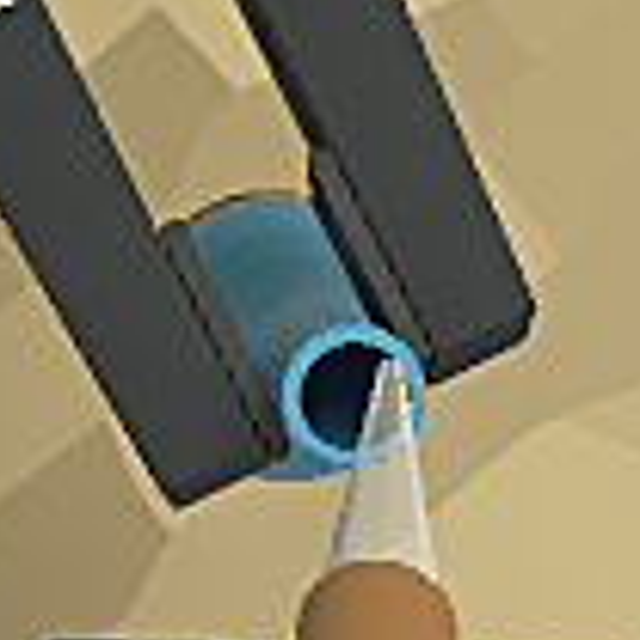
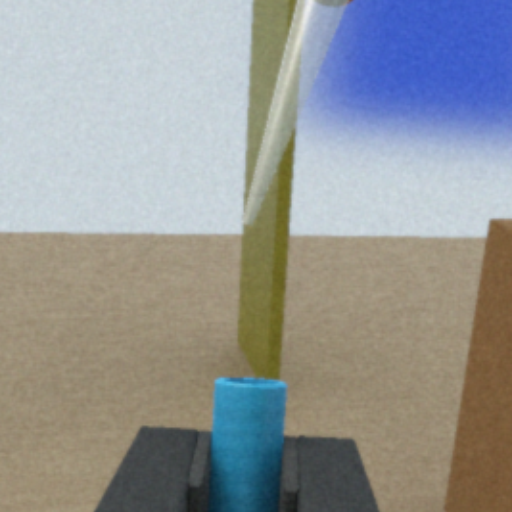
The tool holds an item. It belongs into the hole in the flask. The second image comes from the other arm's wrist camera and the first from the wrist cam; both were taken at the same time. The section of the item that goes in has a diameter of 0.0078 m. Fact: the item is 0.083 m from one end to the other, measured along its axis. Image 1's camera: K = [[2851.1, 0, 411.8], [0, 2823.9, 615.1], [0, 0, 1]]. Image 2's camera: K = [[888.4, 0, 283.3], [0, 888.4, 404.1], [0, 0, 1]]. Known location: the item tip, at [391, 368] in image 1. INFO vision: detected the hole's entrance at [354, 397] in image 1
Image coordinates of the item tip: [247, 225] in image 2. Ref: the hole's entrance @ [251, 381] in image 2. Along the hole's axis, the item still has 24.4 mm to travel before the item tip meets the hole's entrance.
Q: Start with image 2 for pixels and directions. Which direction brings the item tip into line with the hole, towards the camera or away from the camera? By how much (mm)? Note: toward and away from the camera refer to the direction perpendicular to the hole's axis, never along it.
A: Away, 3.5 mm
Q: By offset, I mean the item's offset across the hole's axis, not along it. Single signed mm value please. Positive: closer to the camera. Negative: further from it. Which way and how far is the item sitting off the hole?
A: 3.5
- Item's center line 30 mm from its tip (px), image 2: [305, 51]
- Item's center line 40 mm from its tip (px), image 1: [377, 619]
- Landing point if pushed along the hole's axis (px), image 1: [358, 347]
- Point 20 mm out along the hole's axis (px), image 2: [258, 256]
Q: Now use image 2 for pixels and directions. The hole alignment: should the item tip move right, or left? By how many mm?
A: Right, 2.1 mm
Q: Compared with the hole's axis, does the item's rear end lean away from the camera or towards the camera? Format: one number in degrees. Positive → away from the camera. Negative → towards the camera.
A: 13
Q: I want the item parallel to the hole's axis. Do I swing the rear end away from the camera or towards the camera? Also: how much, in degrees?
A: Towards, 13 deg
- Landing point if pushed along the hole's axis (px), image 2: [237, 382]
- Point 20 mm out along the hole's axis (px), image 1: [380, 418]
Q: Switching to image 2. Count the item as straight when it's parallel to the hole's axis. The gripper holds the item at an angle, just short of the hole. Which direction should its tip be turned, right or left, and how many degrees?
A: Right, 15 degrees
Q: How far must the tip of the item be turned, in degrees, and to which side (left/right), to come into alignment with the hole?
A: 15 degrees, right
